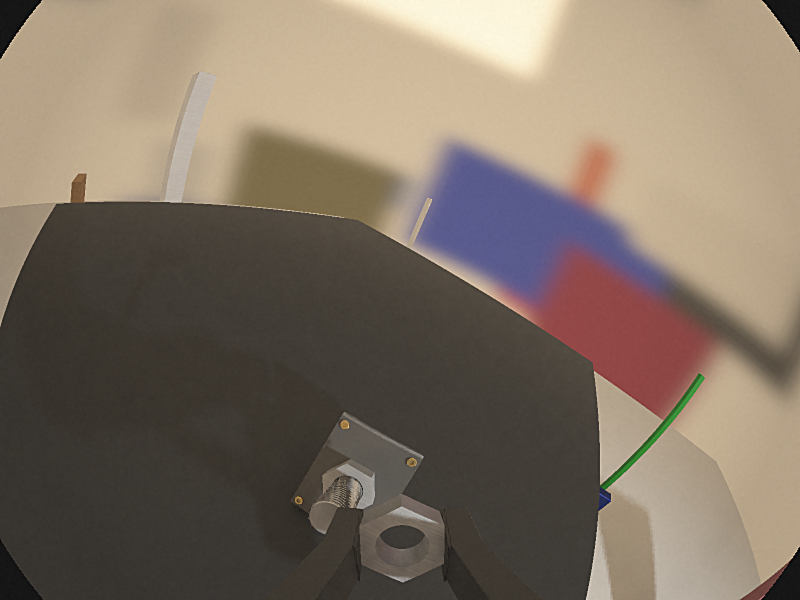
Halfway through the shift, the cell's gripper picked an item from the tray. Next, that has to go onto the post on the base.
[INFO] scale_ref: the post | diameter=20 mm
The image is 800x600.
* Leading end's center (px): (402, 530)
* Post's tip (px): (327, 519)
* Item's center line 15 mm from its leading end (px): (402, 544)
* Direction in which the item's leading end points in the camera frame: [0.00, 0.35, 0.94]
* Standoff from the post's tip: 8.5 mm
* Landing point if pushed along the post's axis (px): (402, 523)
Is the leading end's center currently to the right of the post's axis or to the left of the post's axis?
Right
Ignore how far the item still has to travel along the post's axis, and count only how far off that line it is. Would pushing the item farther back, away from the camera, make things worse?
No
